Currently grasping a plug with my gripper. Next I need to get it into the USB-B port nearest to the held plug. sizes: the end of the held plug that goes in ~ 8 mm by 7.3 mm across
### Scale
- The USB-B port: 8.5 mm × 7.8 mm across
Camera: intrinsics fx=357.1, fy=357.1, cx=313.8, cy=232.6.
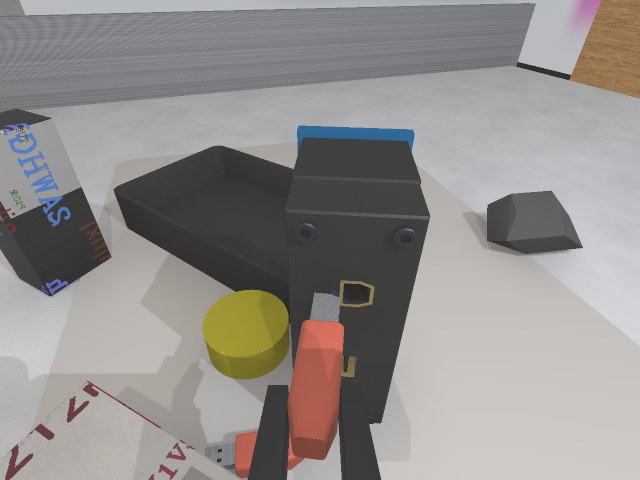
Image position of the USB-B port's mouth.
(356, 294)
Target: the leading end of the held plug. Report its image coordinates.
(327, 303)
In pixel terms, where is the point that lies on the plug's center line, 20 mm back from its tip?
(319, 364)
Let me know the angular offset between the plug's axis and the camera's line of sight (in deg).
47 deg
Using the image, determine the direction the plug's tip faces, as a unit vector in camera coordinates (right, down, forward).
[0.12, -0.58, 0.80]
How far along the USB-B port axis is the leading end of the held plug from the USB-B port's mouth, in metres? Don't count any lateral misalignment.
0.004 m
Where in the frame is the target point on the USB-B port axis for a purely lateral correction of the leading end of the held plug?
(356, 304)
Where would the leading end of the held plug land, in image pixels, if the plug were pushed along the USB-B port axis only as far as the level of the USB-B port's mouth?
(327, 292)
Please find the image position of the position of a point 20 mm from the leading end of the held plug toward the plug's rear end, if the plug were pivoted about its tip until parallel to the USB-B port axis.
(322, 364)
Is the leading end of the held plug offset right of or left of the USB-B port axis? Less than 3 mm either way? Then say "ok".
left
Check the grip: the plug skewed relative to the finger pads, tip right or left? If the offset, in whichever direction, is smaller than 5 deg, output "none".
right
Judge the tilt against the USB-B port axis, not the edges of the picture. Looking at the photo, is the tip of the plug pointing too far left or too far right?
It's pointing too far right.
